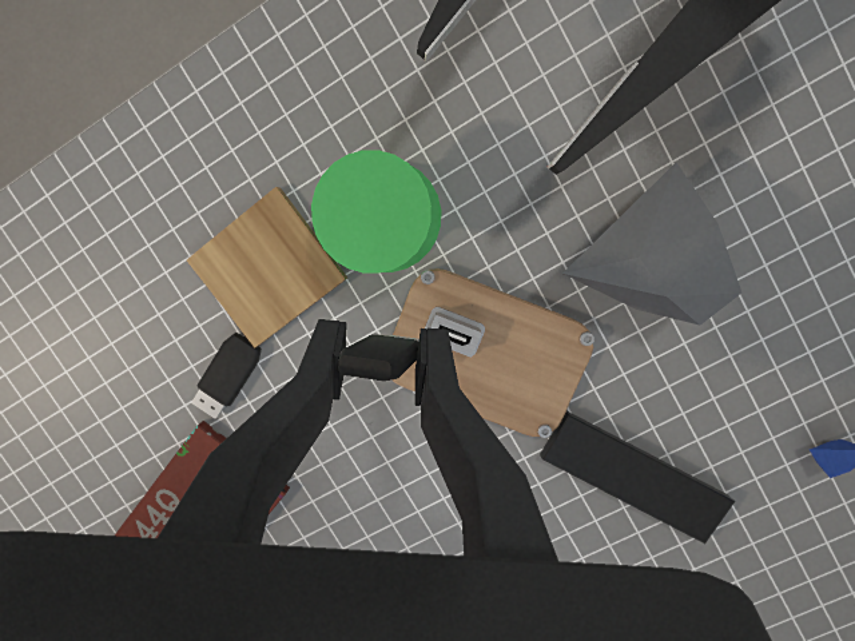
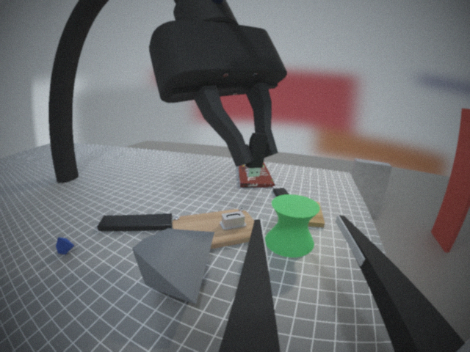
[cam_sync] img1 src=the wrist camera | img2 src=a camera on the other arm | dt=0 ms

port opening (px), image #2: [233, 215]
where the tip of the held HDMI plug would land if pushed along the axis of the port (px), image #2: [250, 211]
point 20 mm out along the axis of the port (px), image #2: [233, 197]
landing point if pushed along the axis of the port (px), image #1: [410, 322]
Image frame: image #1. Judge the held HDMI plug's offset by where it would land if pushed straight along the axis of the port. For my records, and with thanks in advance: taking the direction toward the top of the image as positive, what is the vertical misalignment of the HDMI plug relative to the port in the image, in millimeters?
+6 mm
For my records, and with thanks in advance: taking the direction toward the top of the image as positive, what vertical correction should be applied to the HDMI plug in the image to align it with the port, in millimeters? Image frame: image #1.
-6 mm
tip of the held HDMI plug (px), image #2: [252, 175]
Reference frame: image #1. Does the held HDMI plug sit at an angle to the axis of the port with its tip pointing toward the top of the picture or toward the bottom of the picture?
down
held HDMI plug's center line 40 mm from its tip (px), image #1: [365, 367]
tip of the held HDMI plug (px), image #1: [400, 342]
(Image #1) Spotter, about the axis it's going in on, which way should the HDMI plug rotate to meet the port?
Clockwise
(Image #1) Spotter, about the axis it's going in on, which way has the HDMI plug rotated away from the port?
Counterclockwise
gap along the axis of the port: 39 mm
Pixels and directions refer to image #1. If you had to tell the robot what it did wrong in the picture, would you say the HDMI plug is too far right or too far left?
I'd say it's too far left.
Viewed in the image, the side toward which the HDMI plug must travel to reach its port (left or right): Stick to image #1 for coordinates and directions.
Right
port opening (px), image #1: [453, 336]
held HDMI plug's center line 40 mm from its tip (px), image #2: [259, 134]
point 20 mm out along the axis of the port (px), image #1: [453, 346]
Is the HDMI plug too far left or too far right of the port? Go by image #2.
right
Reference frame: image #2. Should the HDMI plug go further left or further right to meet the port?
left
